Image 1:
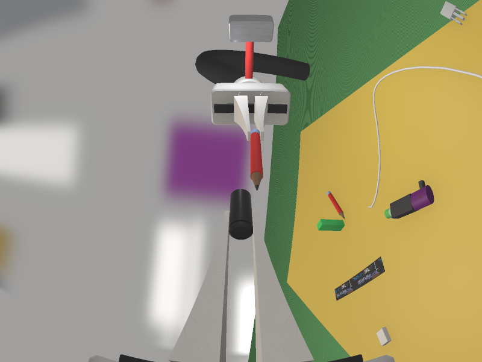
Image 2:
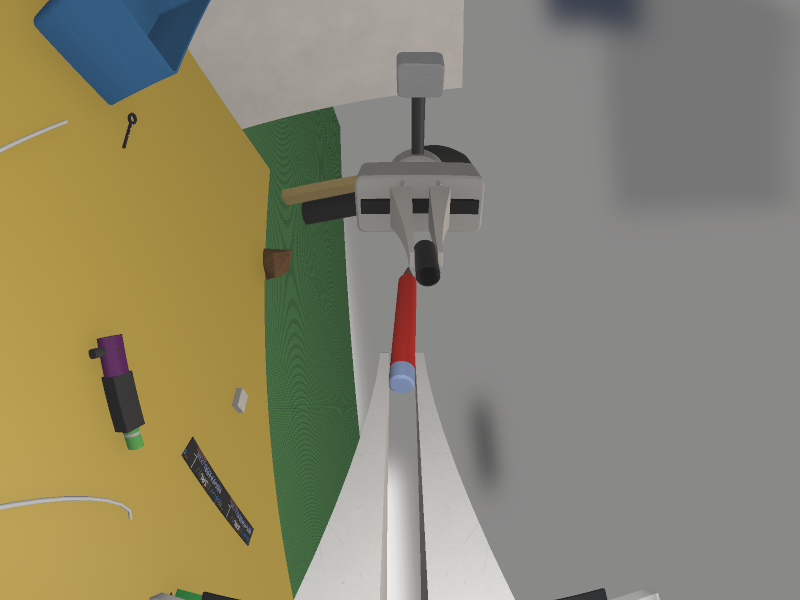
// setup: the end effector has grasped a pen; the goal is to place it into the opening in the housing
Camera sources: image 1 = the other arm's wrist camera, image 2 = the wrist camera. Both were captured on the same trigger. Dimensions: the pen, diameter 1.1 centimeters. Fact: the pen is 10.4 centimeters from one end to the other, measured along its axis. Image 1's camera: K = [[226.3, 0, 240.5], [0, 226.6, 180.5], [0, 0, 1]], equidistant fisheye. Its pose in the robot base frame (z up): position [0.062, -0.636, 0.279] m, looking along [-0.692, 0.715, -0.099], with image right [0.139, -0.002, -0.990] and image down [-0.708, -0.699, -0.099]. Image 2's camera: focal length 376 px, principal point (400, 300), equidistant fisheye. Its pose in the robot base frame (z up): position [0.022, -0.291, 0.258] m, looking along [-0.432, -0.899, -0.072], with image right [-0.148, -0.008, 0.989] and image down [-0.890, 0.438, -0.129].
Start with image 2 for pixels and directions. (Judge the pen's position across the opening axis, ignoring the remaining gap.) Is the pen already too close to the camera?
Yes
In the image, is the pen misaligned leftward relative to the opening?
Yes
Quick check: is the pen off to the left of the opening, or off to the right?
It's off to the left.
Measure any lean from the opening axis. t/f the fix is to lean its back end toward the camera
false
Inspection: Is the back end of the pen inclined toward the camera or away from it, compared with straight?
The back end is inclined 2° toward the camera.
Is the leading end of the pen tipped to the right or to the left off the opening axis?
Right
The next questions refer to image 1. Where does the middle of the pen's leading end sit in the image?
(257, 190)
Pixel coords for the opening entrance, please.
(240, 196)
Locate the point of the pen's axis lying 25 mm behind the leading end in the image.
(256, 171)
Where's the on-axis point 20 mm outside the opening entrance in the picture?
(240, 182)
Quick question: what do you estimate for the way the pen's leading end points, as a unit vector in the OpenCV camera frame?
[-0.04, 0.61, -0.79]
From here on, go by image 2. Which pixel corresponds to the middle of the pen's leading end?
(408, 267)
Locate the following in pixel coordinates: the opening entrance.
(428, 276)
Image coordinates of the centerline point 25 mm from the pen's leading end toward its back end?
(407, 287)
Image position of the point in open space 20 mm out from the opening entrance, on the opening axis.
(430, 293)
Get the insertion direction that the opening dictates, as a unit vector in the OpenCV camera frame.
[0.00, -0.57, 0.82]
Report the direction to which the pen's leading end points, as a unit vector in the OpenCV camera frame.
[0.05, -0.54, 0.84]
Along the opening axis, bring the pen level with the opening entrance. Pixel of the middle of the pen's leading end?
(408, 267)
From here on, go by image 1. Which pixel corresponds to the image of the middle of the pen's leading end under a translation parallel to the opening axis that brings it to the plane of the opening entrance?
(257, 190)
